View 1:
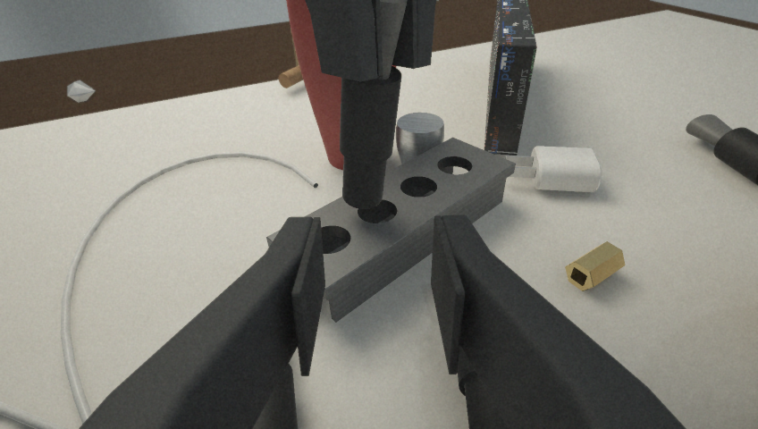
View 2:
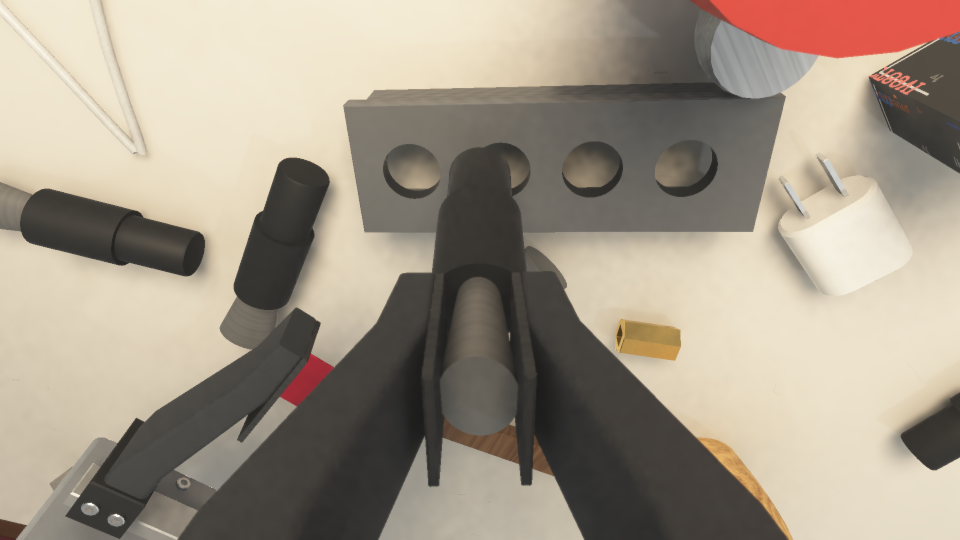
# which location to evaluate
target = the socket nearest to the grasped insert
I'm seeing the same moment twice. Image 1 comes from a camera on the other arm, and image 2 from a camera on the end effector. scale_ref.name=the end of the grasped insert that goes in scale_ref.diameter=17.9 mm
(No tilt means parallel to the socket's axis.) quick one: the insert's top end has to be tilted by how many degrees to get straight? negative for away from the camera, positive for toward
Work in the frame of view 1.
-2°
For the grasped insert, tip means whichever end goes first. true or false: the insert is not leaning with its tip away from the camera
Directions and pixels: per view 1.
false
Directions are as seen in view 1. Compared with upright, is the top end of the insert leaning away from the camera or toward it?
toward
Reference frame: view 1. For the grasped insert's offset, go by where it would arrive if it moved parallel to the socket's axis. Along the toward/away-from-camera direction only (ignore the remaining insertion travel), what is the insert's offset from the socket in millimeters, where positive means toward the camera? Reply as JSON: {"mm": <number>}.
{"mm": 1}
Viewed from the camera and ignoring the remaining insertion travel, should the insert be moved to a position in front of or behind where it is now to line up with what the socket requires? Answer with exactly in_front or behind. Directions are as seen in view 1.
behind
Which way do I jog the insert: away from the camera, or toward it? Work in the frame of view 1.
away
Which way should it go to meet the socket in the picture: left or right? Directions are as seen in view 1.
Right
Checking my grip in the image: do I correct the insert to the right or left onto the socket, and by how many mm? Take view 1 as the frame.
Right, 6 mm
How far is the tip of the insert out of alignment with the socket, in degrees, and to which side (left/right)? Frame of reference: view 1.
7 degrees, left
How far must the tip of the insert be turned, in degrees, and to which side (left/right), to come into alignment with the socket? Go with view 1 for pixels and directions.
7 degrees, right
